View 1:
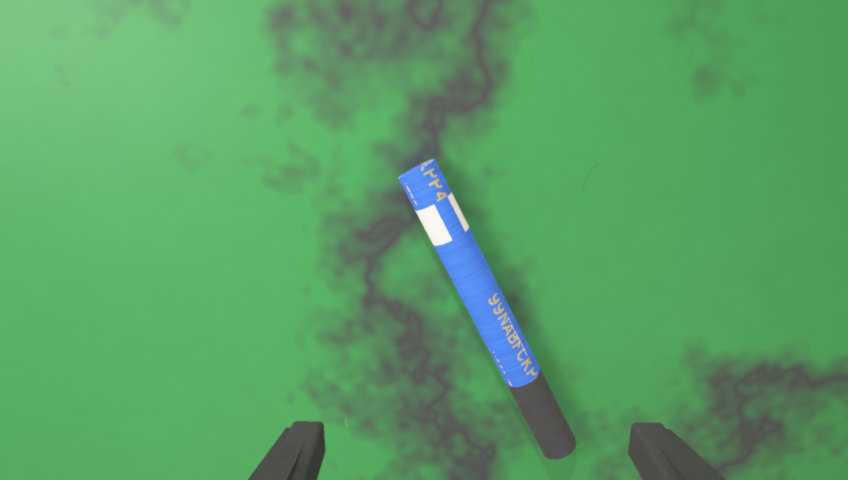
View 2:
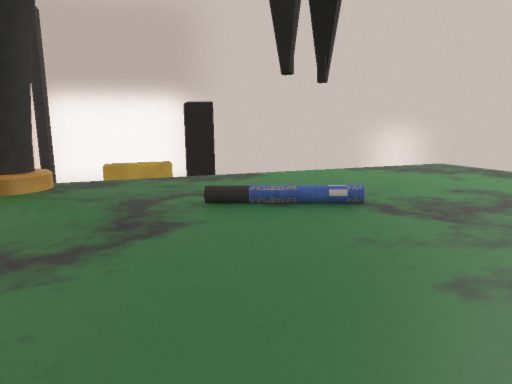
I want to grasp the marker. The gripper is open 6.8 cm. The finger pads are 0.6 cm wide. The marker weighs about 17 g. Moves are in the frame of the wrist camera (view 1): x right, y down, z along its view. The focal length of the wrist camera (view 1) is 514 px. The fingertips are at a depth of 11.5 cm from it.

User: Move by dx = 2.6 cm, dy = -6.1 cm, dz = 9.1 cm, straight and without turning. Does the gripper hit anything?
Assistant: Yes

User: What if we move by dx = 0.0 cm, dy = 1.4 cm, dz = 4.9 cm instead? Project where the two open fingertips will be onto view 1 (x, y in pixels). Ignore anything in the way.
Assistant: (354, 422) and (567, 423)

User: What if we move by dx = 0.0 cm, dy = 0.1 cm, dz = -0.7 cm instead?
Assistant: (318, 456) and (642, 458)

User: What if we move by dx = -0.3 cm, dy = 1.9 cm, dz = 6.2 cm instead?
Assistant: (352, 423) and (549, 424)

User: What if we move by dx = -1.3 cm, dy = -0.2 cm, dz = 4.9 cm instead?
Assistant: (312, 372) and (525, 373)

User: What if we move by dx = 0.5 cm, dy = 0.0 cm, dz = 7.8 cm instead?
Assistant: (378, 357) and (559, 357)

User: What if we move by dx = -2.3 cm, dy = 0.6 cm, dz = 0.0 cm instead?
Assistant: (224, 463) and (526, 464)
